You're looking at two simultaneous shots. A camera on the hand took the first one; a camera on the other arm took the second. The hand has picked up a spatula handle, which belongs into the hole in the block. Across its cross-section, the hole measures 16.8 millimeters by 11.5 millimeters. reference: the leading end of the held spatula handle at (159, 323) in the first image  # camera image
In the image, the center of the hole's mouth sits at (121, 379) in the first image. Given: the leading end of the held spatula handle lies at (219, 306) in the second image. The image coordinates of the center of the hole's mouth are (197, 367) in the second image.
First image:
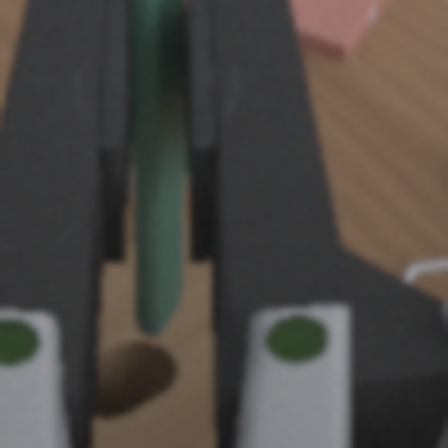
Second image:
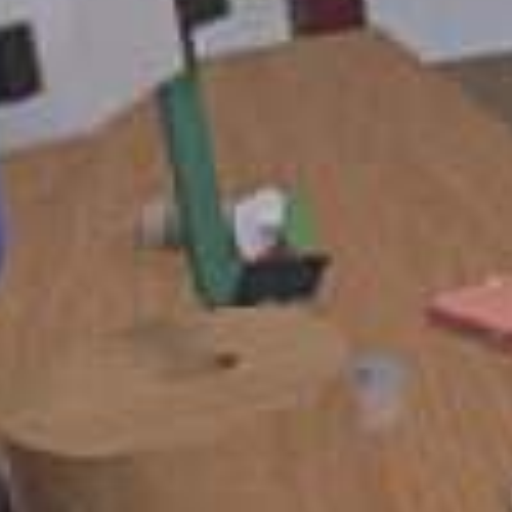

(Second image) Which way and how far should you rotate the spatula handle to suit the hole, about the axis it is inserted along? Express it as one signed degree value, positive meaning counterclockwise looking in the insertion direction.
-25°

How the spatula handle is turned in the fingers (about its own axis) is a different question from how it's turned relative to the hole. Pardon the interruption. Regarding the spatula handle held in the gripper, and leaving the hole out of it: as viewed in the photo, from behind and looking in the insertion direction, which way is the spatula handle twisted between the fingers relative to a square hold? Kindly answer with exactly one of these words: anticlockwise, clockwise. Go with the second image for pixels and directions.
clockwise

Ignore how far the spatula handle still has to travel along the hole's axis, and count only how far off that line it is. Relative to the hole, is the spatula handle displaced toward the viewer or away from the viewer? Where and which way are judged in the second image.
Away from the viewer

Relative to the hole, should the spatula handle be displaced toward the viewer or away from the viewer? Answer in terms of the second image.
Toward the viewer

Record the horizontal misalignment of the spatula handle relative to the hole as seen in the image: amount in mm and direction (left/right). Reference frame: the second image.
6.8 mm right

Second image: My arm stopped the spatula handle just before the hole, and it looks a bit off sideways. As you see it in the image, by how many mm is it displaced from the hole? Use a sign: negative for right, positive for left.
-6.8 mm
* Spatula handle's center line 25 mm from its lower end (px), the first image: (159, 241)
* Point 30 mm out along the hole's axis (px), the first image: (117, 291)
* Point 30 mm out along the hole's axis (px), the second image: (168, 224)
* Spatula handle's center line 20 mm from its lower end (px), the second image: (201, 210)
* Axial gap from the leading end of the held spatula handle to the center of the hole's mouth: 11.2 mm
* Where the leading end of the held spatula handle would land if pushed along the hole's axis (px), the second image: (230, 359)
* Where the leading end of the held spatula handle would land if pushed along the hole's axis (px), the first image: (159, 355)
